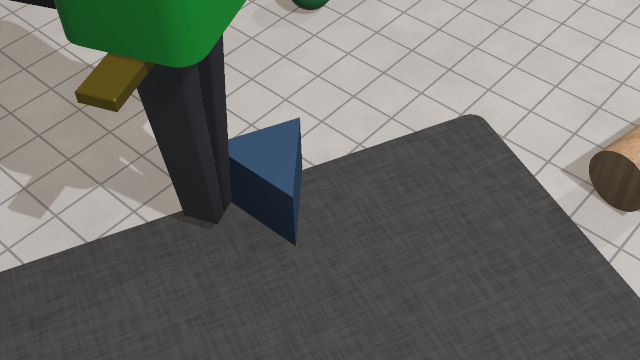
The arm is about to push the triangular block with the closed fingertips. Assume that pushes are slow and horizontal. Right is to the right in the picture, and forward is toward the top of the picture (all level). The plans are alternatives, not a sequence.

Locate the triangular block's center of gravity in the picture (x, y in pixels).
(270, 177)

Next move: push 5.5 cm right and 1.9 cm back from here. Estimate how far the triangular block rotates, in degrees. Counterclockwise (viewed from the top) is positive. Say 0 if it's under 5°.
18

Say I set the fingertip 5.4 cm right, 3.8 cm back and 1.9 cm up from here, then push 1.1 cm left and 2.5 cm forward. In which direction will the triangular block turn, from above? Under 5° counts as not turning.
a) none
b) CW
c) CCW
a

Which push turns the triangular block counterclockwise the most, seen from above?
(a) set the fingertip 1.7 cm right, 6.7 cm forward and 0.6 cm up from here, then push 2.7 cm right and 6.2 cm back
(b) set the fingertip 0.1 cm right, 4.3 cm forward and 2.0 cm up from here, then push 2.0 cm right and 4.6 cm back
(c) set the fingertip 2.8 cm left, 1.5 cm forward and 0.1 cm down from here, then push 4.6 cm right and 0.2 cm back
(b)
